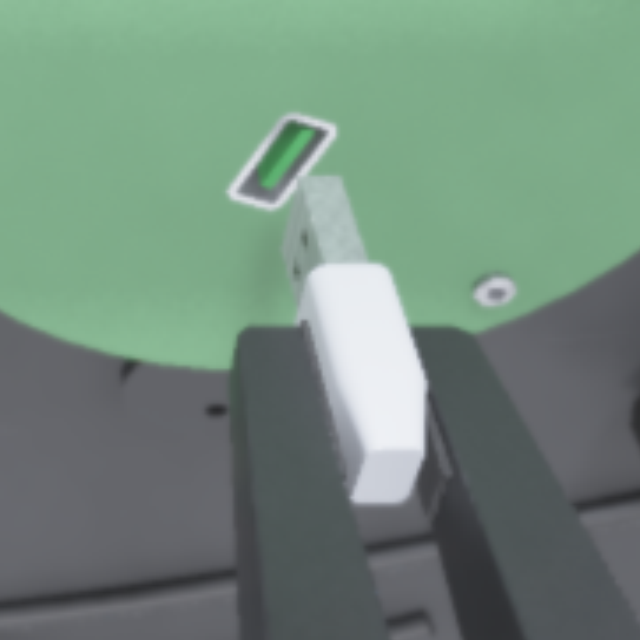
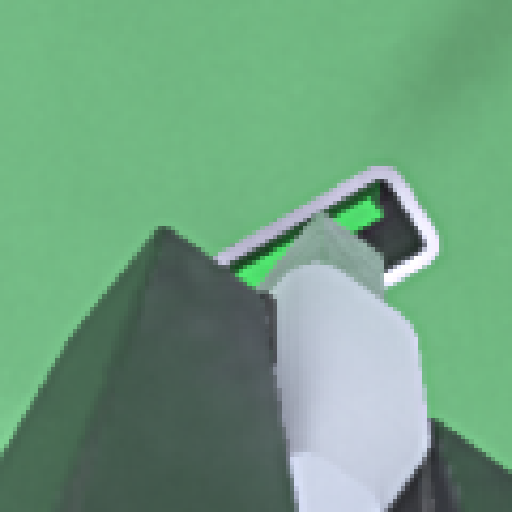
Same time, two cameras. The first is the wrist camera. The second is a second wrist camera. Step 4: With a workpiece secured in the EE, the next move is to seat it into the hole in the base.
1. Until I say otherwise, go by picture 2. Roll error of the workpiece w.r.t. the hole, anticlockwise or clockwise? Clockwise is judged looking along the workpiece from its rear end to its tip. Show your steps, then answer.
Across its tip, its midline runs from (252, 290) to (317, 337)
Matched to the hole, that would run from (263, 281) to (306, 346)
So it's rolled about 21° anticlockwise
Final answer: anticlockwise
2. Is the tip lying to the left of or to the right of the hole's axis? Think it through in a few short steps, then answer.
Tip at (285, 314), hole at (312, 264)
Gap along the axis ≈ 8.0 mm
Pushed straight in, it lands at (285, 261)
Its miss has a component of 26.6 px to the left
Scale that way ≈ 17.27 px/mm
Offset = 26.6 / 17.27 = 1.5 mm
Final answer: left
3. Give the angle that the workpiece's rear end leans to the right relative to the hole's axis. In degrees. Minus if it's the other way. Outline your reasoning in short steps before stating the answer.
Tip at (285, 314)
10 mm back along its center line: (284, 380)
If it were straight, that would be at (284, 387)
The difference has a component of 0.5 px to the right
At about 19.37 px/mm, that's 0.5 / 19.37 = 0.0 mm
Its rear end leans asin(0.0 / 10) = 0° that way
Final answer: 0
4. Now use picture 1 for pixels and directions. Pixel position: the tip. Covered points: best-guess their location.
(310, 212)
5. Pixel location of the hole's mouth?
(281, 162)
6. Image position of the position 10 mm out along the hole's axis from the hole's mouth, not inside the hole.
(299, 231)
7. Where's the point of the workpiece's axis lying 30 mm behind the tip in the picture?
(386, 472)
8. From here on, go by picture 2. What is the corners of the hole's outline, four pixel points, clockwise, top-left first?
(195, 281), (384, 174), (430, 247), (242, 352)
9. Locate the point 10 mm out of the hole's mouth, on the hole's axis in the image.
(313, 331)
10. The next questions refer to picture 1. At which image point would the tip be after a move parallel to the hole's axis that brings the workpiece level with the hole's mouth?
(294, 157)
